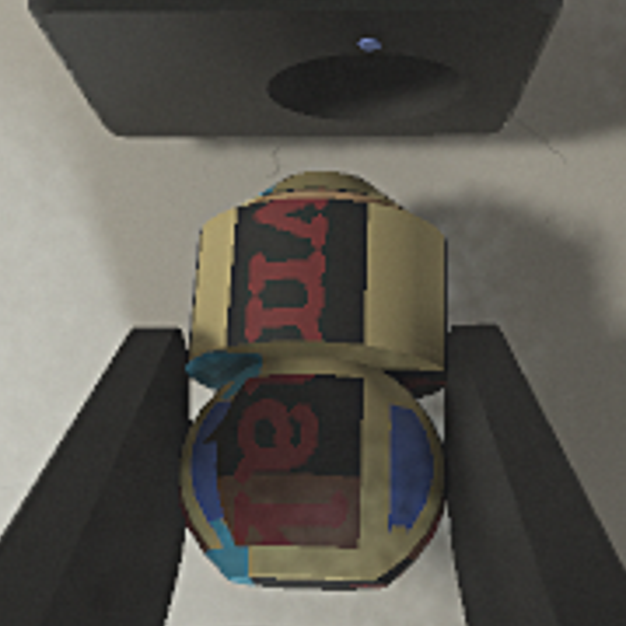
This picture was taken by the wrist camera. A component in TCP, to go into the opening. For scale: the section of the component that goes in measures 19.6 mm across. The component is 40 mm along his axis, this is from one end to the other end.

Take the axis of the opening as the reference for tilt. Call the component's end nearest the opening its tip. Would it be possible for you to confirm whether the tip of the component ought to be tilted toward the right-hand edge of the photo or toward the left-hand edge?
It ought to be tilted toward the left-hand edge.
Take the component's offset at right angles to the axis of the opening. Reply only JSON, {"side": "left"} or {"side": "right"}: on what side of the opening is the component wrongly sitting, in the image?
{"side": "left"}
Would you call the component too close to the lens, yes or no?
No
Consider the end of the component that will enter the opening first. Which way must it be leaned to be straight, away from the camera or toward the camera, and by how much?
Toward the camera, 9°
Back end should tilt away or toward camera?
away
